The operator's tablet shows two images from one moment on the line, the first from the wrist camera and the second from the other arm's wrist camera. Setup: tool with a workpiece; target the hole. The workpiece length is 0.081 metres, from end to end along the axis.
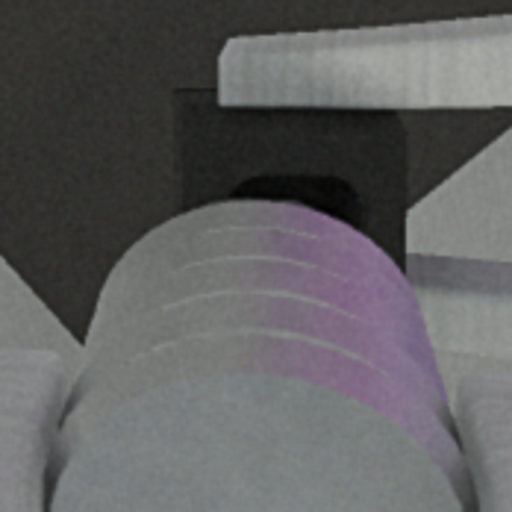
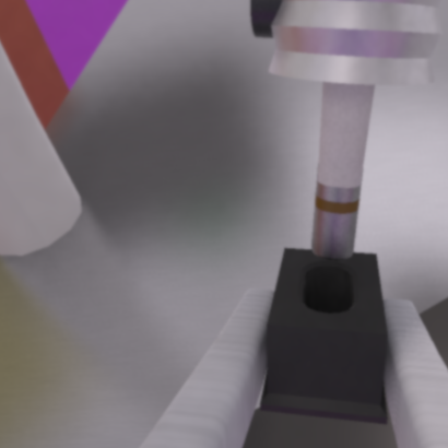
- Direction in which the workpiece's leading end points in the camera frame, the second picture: [-0.05, 0.95, 0.32]
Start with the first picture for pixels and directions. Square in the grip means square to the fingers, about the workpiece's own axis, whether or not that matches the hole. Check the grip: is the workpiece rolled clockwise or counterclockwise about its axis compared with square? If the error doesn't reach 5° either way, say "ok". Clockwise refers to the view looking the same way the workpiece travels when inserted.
ok
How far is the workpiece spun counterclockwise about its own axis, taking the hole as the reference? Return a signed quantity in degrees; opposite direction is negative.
-1.4
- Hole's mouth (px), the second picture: (328,284)
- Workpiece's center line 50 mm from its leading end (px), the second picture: (354,23)
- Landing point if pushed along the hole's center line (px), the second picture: (331,271)
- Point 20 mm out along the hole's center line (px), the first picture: (305,268)
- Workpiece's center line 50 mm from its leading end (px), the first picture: (256,385)
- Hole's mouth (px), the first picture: (293,214)
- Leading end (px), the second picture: (332,243)
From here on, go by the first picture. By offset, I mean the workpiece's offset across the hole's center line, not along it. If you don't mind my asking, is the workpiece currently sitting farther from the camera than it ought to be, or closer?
closer
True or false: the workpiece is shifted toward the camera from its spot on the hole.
True
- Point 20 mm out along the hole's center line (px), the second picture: (332,206)
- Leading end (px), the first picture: (257,230)
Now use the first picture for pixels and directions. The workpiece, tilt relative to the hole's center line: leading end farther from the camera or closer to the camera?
Farther
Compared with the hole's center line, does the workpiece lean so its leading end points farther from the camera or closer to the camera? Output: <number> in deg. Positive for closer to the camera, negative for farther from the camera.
-3.1
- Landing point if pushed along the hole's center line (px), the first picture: (255,211)
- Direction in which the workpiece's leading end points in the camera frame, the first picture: [0.17, -0.21, 0.96]
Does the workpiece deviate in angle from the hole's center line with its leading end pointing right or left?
Right
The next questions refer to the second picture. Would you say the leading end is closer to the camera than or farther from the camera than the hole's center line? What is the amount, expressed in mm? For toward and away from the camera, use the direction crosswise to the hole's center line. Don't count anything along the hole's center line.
Farther, 6 mm
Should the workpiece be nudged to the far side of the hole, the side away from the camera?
No
